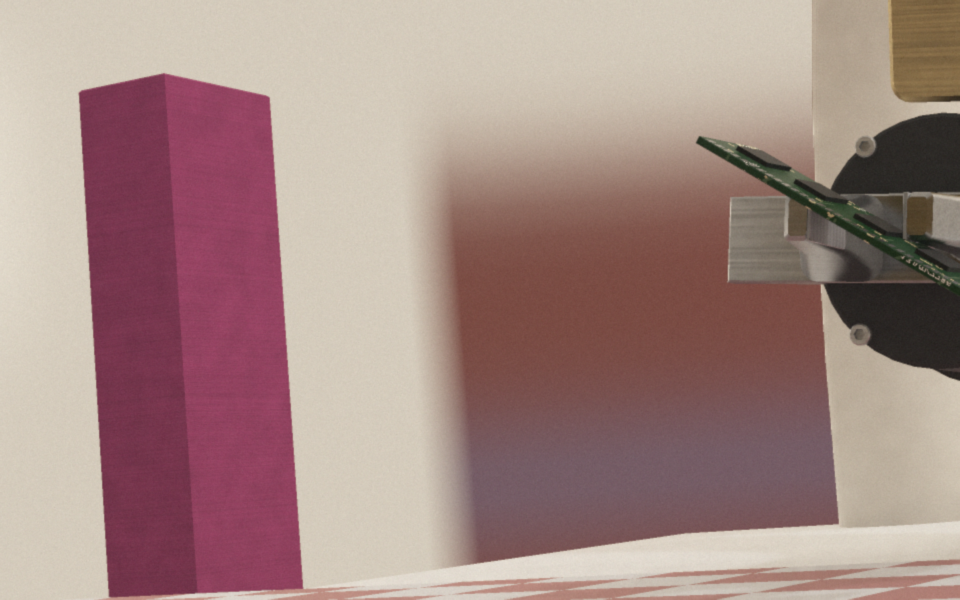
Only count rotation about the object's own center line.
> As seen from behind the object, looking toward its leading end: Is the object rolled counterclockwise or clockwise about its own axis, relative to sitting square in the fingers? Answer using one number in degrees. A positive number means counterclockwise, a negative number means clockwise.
29.6
